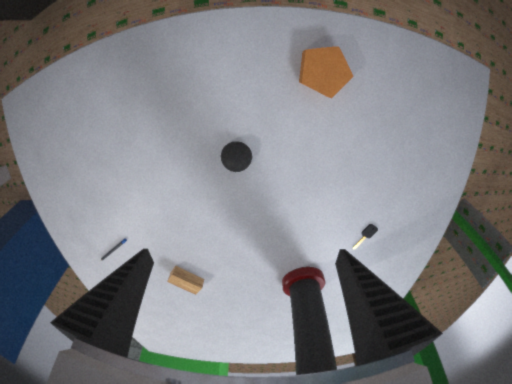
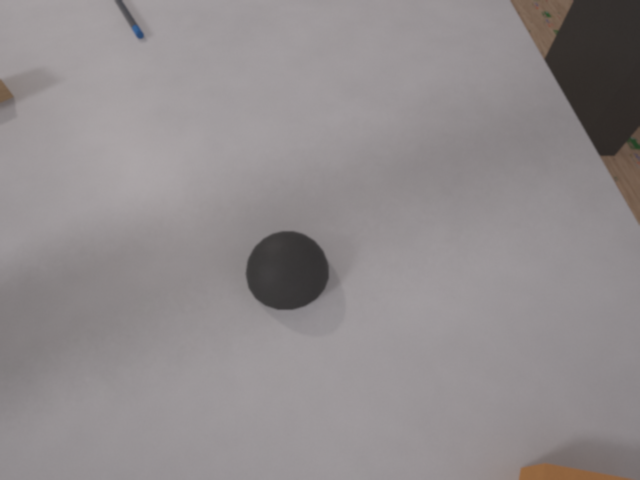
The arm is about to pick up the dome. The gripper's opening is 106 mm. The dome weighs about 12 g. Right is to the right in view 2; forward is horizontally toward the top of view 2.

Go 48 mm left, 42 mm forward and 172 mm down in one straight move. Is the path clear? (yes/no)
yes
